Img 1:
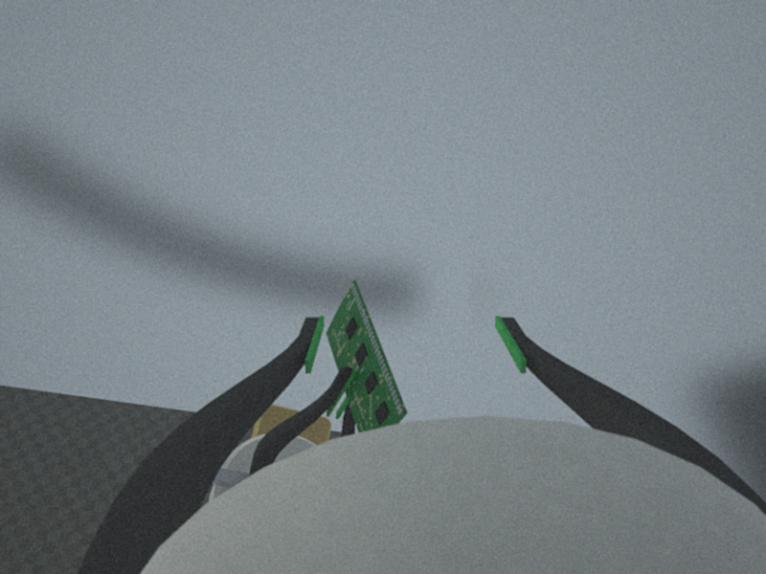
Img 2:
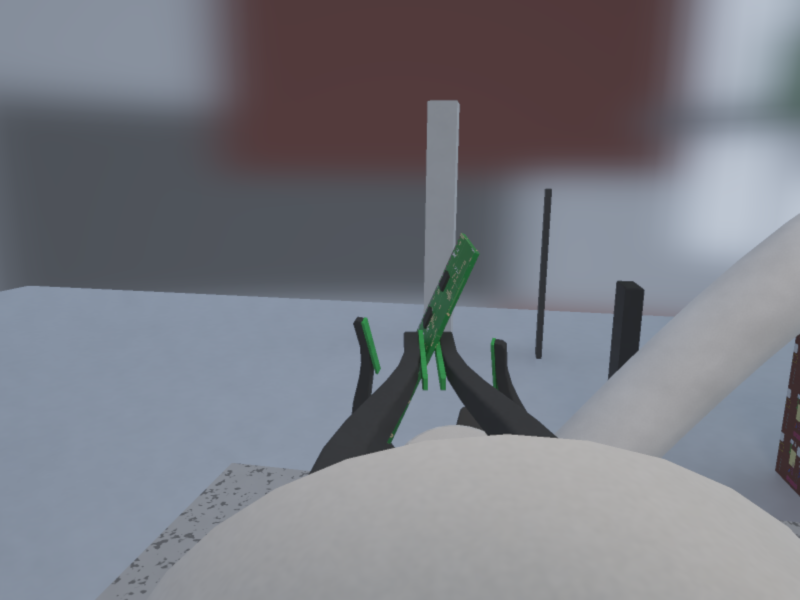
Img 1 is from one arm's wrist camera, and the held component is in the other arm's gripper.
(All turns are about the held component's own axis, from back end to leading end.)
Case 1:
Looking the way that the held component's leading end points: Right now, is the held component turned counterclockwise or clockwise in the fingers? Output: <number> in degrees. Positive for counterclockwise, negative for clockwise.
-23
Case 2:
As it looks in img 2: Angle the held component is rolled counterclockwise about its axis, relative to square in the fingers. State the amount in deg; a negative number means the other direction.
-23
